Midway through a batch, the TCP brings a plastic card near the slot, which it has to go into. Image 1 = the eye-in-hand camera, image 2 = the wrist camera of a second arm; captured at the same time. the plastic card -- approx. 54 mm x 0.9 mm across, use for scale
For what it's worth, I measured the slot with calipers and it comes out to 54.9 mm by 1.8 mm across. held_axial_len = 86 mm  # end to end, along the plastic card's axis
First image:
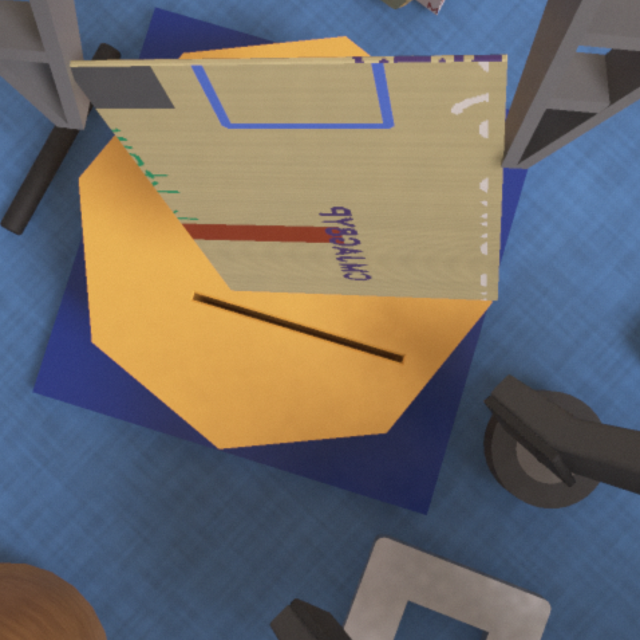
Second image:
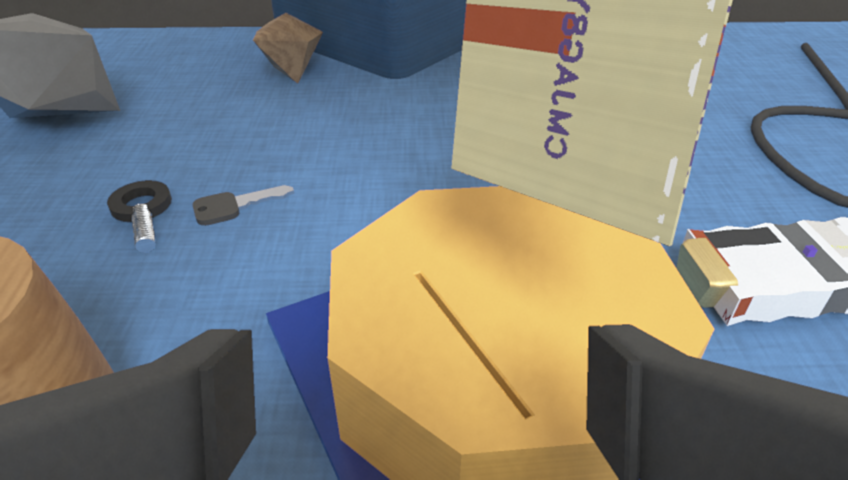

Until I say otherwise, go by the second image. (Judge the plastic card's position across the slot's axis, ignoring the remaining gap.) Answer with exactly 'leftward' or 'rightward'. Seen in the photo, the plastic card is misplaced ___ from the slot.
rightward
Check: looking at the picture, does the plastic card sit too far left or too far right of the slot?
Too far right
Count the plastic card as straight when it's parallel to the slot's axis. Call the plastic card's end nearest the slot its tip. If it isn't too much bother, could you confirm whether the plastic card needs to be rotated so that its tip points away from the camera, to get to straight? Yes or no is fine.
Yes
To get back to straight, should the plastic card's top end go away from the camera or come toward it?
Toward
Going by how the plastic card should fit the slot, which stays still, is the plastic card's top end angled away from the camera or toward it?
The top end is angled 18 degrees away from the camera.
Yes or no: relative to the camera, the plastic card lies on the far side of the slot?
No
